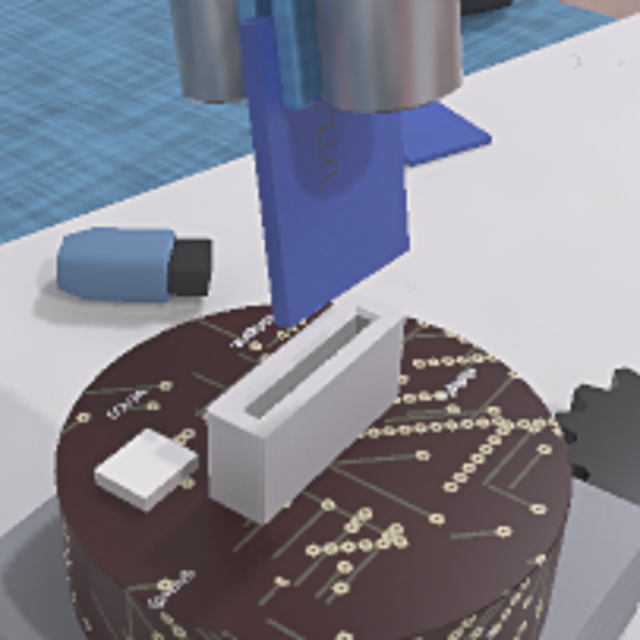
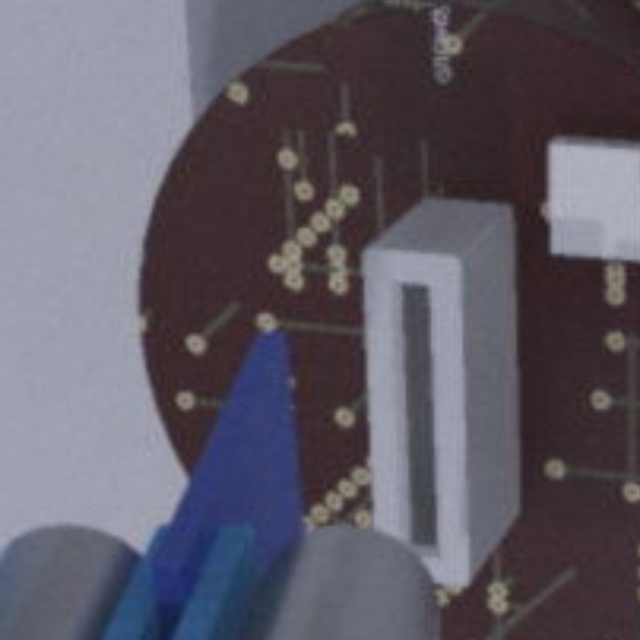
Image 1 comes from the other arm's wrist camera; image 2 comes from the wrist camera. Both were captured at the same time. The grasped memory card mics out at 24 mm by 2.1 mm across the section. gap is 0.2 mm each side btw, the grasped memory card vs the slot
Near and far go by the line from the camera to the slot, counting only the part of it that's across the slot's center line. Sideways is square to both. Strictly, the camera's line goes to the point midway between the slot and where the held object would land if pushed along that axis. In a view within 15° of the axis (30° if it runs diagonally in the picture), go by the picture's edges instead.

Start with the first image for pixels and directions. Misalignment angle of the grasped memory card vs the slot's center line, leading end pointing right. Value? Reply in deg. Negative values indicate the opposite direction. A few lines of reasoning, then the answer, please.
Leading end at [345, 287]
20 mm back along its center line: [329, 112]
If it were straight, that would be at [354, 125]
The difference has a component of 24.9 px left
At about 9.65 px/mm, that's 24.9 / 9.65 = 2.6 mm
Its back end leans asin(2.6 / 20) = 7° that way, so its leading end points right
Answer: 7
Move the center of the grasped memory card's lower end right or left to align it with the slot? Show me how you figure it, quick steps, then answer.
Leading end at [345, 287], slot at [310, 359]
Gap along the axis ≈ 13.9 mm
Pushed straight in, it lands at [340, 384]
Its miss has a component of 31.4 px right
Scale that way ≈ 8.33 px/mm
Offset = 31.4 / 8.33 = 3.8 mm
Answer: Left
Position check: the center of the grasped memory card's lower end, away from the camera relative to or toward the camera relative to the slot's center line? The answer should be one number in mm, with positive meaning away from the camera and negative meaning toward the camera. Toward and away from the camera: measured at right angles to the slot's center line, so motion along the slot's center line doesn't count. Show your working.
The first image: leading end at [345, 287], slot at [310, 359]
The second image: leading end at [285, 463], slot at [417, 420]
Let g be the gap along the axis, d the offset away from the first image's camera, and s the offset to the right in the first image
s ≈ 3.8 mm
In the first image it looks 8.3 mm out along the axis: 0.8 g + 0.61 d - 0.01 s = 8.3
In the second image it looks -5.5 mm across the axis (right is positive): 0.96 d - 0.29 s = -5.5
Solving: g = 13.9 mm, d = -4.6 mm
Answer: -4.6
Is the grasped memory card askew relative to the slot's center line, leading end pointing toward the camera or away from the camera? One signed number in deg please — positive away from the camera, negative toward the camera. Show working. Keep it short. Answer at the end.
If it were straight, the grasped memory card would be seen about 56° from end-on
It's seen about 68° from end-on
Its back end leans 68 - 56 = 12° away from the camera, so its leading end points toward the camera
Answer: -12
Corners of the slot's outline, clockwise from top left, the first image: [241, 406], [357, 309], [373, 316], [258, 414]
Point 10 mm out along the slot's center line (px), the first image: [312, 291]
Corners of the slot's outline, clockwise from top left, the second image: [398, 285], [426, 287], [435, 551], [408, 548]
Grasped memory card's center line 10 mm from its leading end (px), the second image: [258, 533]
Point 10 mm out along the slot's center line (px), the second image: [371, 470]
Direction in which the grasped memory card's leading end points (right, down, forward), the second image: [0.00, -0.37, 0.93]
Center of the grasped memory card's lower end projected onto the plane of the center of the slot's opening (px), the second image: [354, 394]
